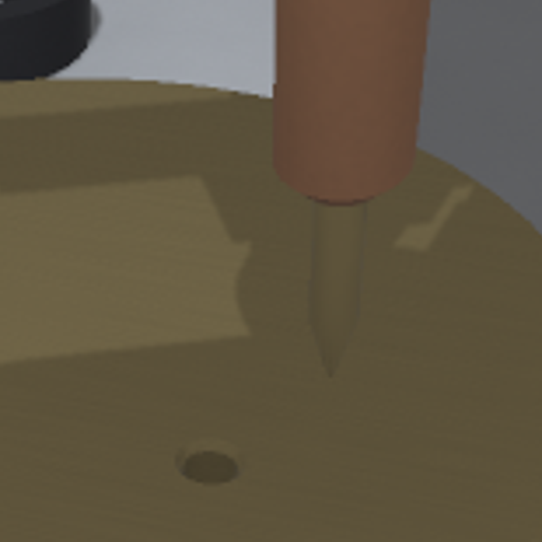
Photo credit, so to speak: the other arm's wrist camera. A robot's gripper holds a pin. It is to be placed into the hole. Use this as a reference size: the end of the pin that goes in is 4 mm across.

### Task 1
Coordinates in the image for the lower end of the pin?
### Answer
(330, 374)
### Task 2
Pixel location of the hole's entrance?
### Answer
(210, 461)
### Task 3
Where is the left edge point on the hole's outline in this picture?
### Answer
(183, 458)
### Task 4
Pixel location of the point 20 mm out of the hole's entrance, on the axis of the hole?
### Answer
(226, 247)
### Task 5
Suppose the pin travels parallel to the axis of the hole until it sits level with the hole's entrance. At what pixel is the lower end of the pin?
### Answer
(323, 423)
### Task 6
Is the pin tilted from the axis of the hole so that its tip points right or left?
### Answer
Right
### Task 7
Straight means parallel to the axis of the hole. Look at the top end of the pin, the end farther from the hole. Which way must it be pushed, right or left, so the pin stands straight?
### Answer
Right
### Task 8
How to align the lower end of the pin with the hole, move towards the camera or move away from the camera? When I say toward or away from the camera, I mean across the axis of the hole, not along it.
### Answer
Towards
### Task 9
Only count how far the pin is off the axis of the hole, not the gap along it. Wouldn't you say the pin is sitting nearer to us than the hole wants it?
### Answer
No
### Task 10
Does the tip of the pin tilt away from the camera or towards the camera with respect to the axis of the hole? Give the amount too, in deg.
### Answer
7 deg away
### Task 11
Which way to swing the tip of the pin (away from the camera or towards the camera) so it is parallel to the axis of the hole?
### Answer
Towards
